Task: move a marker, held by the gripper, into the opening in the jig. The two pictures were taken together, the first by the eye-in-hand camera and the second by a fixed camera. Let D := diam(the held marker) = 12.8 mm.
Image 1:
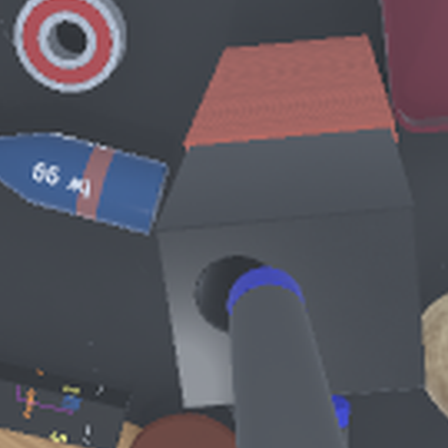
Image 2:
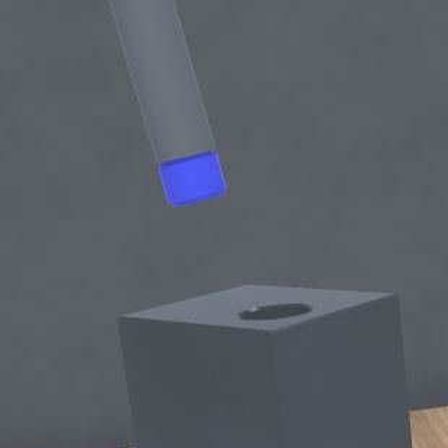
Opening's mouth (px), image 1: (238,295)
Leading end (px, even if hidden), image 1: (265,301)
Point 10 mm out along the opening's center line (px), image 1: (234,318)
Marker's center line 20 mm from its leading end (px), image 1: (272,347)
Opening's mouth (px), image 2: (275,311)
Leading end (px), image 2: (198,200)
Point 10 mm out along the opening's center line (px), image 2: (270,267)
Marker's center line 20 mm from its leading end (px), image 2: (172,108)
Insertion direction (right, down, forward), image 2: [0.08, 0.97, 0.22]
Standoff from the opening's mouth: 26.6 mm
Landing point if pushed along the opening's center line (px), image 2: (214,319)
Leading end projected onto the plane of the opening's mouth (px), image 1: (271,241)
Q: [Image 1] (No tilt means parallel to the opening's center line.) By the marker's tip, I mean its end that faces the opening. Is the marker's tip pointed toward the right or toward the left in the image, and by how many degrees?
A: Toward the left, 5.2°
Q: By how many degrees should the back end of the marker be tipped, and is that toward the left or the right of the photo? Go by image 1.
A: 5.2°, toward the left.
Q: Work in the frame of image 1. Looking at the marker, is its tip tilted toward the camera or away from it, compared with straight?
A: away
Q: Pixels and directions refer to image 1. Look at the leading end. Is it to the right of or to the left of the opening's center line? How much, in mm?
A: Right, 5.0 mm
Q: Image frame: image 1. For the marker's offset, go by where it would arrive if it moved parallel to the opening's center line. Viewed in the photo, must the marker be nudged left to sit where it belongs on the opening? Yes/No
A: Yes
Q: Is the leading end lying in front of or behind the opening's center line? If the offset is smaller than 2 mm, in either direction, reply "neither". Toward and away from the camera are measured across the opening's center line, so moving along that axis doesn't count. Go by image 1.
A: In front
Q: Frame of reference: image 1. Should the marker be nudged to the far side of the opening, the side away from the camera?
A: Yes
